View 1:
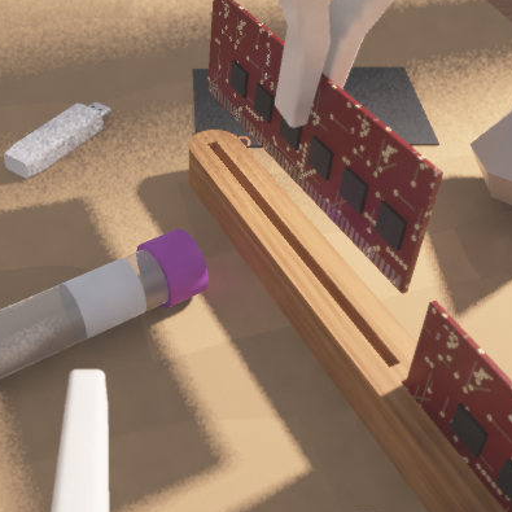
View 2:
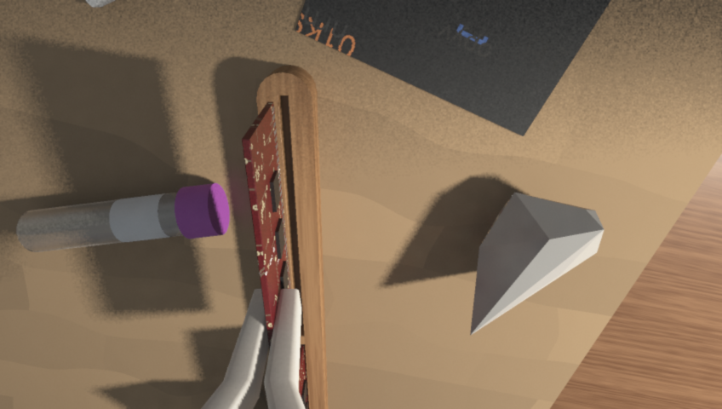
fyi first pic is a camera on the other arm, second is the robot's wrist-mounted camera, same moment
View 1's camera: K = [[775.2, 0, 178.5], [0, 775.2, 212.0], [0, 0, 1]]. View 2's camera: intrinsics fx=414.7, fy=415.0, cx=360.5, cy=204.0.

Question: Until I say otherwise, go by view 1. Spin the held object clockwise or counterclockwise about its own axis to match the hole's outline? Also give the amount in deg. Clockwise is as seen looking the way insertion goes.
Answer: clockwise, 1°
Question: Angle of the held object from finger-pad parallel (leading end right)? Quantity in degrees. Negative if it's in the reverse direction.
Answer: -3
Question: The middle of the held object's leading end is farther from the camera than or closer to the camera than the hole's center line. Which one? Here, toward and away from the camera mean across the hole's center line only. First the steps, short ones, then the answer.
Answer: View 1: leading end at (290, 174), hole at (288, 235)
View 2: leading end at (285, 257), hole at (293, 234)
Let g be the gap along the axis, d the offset away from view 1's camera, and s the offset to the right in view 1
s ≈ -1.3 mm
In view 1 it looks 16.2 mm out along the axis: 0.75 g + 0.66 d = 16.2
In view 2 it looks 7.5 mm out along the axis: 0.54 g - 0.8 d + 0.25 s = 7.5
Solving: g = 19.0 mm, d = 3.0 mm
Answer: farther
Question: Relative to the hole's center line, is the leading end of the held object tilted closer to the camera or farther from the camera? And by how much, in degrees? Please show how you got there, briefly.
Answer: If it were straight, the held object would be seen about 53° from end-on
It's seen about 55° from end-on
Its tail end leans 55 - 53 = 2° farther from the camera, so its leading end points closer to the camera
Answer: closer, 2°
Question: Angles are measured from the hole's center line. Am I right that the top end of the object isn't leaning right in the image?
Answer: No
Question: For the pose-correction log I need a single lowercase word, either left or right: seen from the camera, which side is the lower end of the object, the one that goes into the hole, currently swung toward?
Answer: left
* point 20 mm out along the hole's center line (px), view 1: (295, 179)
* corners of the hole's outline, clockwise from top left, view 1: (209, 145), (217, 143), (396, 359), (386, 363)
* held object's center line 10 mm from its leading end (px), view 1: (295, 143)
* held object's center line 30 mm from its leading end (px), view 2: (271, 323)
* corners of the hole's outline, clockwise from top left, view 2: (278, 99), (288, 99), (303, 334), (296, 334)
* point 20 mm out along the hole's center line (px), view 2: (283, 267)
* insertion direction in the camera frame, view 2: [0.00, -0.46, 0.89]
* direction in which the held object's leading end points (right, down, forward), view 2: [-0.05, -0.44, 0.90]
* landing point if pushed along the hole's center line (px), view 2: (294, 226)
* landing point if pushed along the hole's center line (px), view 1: (284, 228)
